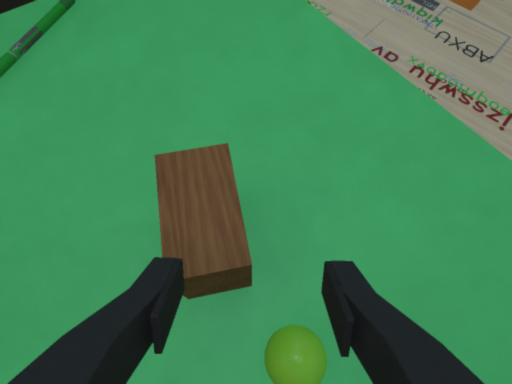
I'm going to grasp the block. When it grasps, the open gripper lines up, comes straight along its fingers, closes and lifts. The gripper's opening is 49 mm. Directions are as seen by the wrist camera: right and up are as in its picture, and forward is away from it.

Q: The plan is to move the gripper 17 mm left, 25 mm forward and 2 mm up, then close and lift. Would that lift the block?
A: Yes.
